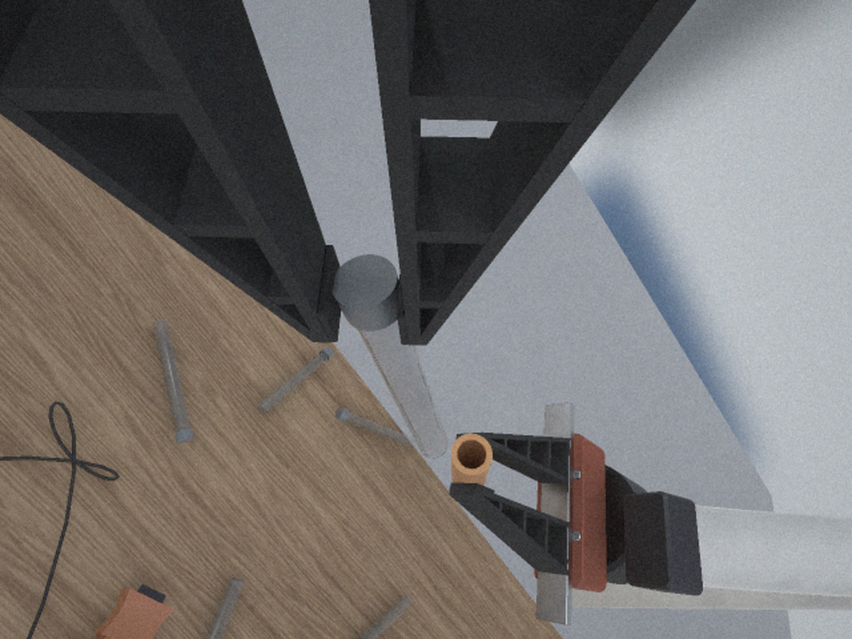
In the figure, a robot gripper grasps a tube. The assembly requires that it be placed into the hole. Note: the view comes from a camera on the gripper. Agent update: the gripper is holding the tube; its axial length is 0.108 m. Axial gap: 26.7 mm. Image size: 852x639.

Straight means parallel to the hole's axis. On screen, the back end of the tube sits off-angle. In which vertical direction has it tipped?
Up

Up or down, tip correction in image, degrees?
Up 4°

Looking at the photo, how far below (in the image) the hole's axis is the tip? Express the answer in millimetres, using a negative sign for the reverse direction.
2.3

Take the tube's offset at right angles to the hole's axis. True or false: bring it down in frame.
False

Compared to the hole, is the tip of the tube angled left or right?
Right.

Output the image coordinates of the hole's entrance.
(471, 454)

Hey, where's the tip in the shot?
(433, 444)

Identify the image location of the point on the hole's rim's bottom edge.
(472, 468)

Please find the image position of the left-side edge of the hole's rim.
(457, 454)

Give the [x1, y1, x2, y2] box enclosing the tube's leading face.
[420, 431, 446, 457]

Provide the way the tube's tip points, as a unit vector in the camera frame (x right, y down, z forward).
[0.15, 0.52, 0.84]

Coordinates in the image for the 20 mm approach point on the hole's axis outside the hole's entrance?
(473, 442)

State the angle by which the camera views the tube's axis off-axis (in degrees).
19

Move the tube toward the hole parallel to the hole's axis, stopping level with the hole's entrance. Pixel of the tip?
(436, 459)
